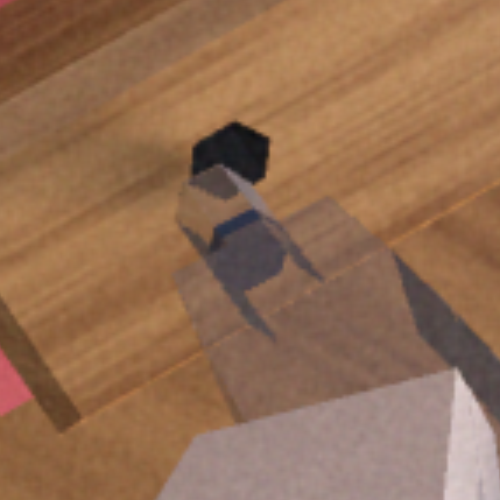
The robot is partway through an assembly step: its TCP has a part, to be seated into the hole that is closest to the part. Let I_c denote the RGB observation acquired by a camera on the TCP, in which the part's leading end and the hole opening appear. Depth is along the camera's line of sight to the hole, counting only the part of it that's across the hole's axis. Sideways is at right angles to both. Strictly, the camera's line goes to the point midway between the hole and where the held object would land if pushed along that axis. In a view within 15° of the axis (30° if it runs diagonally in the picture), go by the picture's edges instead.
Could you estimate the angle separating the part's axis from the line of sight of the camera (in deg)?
38.7 degrees

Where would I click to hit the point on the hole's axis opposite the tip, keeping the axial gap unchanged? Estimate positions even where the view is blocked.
(242, 180)

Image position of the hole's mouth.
(230, 161)

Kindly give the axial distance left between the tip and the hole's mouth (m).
0.0018 m

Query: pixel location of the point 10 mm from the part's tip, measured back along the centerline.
(293, 311)

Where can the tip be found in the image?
(210, 199)

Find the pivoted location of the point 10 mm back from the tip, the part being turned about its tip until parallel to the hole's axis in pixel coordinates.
(281, 315)

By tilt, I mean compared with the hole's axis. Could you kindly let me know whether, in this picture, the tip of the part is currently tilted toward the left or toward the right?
The tip is tilted toward the left.

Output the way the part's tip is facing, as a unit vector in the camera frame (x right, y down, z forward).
[-0.44, -0.58, 0.69]
